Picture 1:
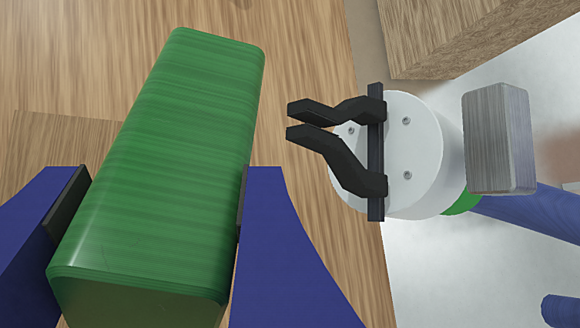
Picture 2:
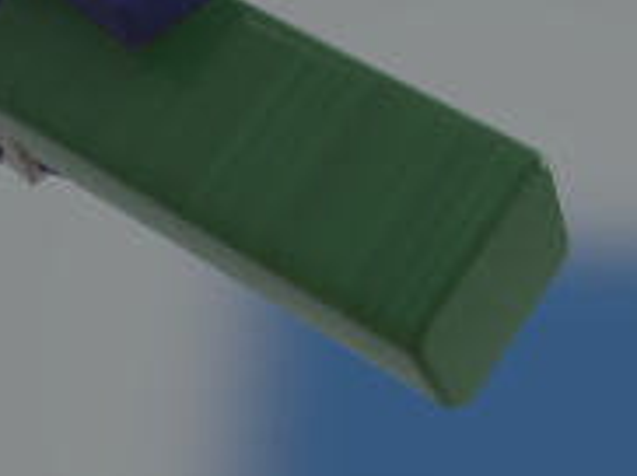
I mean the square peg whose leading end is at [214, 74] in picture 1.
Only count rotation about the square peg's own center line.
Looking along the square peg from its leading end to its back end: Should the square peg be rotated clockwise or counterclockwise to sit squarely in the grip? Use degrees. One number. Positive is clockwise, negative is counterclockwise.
15

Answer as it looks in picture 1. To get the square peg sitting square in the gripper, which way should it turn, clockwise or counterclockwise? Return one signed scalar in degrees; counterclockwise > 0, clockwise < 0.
15

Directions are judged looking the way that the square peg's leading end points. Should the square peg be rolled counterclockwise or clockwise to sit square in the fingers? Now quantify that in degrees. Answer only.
15 degrees counterclockwise
